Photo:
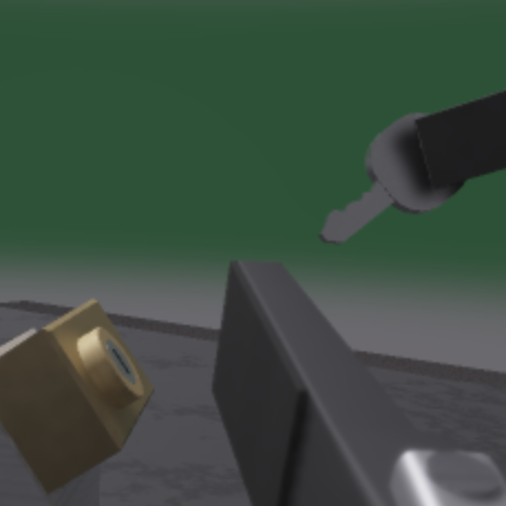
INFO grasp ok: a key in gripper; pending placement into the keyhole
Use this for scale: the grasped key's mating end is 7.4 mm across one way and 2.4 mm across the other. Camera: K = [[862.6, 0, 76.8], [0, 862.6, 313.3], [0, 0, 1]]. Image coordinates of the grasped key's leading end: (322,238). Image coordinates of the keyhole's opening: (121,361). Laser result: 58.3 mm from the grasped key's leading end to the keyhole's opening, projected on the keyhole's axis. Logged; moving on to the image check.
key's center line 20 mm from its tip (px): (384,189)
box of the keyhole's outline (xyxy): [111, 348, 129, 375]
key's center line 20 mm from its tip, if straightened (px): (397,191)
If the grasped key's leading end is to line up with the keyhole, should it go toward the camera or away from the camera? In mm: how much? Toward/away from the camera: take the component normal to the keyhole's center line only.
Hard to tell from this view: probably between 6.0 mm toward and 5.0 mm away. I'd look again from closer, or from another side.
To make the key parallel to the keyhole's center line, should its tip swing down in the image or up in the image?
up
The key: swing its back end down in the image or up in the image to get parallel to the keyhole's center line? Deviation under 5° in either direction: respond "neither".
down
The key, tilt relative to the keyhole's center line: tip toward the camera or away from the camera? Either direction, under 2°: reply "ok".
toward
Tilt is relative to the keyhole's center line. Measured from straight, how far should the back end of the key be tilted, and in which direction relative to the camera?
20.9°, toward the camera
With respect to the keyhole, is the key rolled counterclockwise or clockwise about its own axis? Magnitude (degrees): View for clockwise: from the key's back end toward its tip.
Hard to tell from this view: probably between 17.0° clockwise and 17.0° counterclockwise. A closer look or another angle would help.
